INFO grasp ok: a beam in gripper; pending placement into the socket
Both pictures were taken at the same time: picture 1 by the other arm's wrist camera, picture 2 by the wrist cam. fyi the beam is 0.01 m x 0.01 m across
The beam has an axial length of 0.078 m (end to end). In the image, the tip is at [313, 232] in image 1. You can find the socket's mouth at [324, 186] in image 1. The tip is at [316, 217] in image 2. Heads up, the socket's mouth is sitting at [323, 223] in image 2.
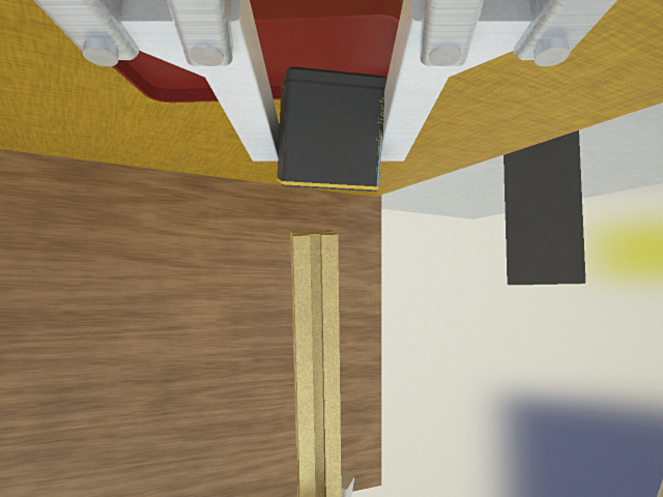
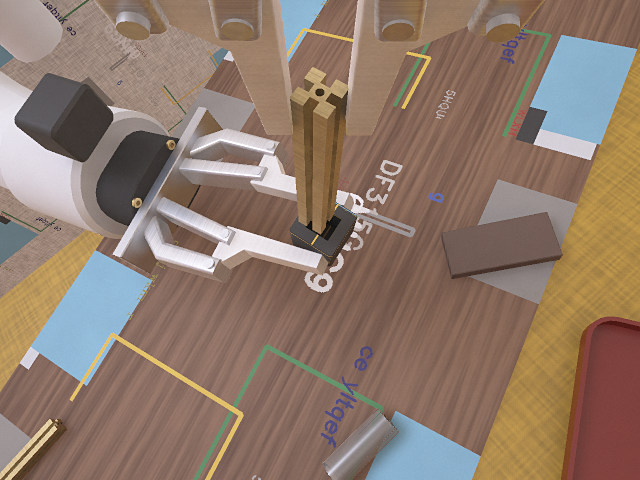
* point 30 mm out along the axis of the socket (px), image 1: [316, 310]
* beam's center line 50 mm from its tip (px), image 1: [317, 433]
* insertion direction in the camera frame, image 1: [0.06, -0.98, -0.17]
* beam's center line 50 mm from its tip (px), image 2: [318, 154]
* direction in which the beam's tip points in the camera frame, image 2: [-0.02, 0.31, 0.95]
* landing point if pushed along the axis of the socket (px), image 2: [316, 224]
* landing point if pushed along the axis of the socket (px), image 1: [315, 186]
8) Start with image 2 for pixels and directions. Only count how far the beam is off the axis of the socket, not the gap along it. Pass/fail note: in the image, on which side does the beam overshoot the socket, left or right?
Left
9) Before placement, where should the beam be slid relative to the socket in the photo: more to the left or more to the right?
It should be slid more to the right.
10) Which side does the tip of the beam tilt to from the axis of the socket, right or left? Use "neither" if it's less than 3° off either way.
neither
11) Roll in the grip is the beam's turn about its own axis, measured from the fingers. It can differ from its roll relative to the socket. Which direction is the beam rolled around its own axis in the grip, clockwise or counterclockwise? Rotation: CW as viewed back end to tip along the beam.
clockwise
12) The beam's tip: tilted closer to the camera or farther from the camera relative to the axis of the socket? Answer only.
closer
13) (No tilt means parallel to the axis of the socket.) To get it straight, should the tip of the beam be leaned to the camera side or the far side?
Lean it 5° to the far side.
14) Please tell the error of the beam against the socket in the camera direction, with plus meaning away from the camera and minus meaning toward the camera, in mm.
-0.9 mm
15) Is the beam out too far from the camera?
No
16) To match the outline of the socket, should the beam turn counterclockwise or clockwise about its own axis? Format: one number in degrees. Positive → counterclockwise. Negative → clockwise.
-1
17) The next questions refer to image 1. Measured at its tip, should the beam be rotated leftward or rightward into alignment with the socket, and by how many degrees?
Rightward, 5°
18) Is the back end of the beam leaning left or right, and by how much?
Right, 5°
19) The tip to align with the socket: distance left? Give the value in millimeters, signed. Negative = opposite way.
-1.9
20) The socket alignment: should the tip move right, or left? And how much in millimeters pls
right, 1.9 mm
